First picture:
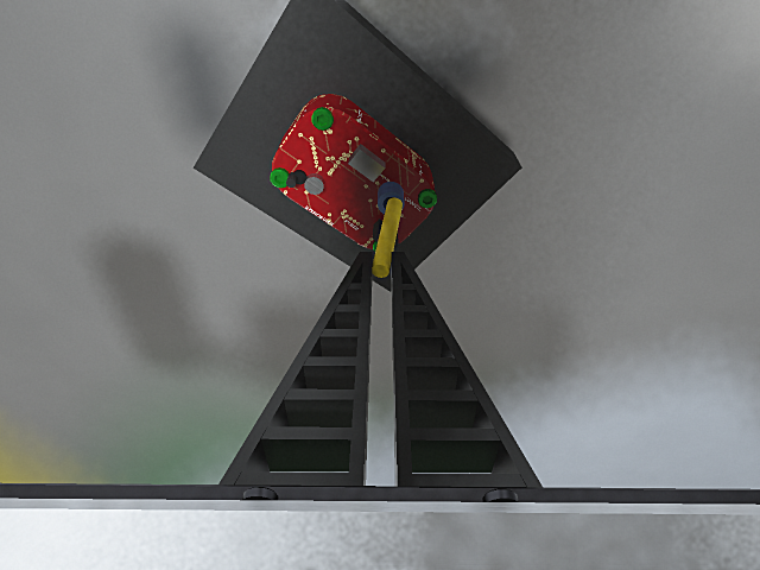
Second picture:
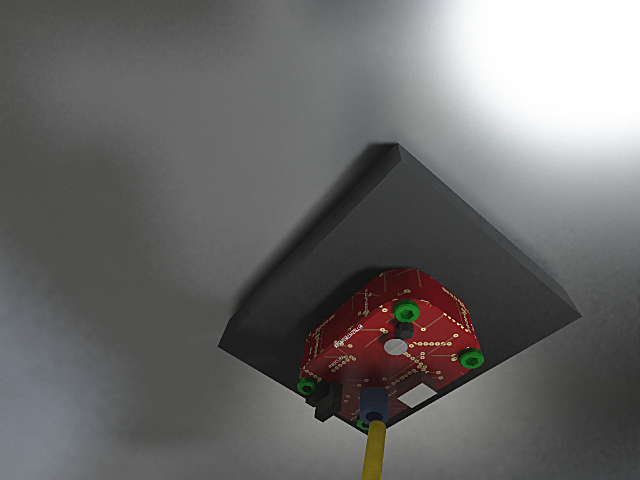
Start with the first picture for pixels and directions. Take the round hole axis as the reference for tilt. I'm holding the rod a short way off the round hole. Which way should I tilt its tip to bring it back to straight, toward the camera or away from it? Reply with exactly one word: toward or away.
away

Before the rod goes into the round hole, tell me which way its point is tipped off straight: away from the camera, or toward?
Toward

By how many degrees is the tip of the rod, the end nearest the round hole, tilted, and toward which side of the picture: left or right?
9° to the right

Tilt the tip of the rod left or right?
Left

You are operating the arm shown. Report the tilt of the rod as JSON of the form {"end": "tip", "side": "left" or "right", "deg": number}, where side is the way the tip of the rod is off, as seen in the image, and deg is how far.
{"end": "tip", "side": "right", "deg": 9}

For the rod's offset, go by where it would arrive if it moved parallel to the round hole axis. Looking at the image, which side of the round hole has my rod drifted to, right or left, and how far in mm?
Right, 1.3 mm

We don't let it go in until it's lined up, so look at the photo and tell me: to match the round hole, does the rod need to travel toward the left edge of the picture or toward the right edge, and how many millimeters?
Toward the left edge, 1.3 mm

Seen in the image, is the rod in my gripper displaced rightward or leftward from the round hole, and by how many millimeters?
Rightward, 1.3 mm

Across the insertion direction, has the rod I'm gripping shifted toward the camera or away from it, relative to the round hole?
It has shifted toward the camera.

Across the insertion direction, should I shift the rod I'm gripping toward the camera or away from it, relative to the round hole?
I should shift it away from the camera.
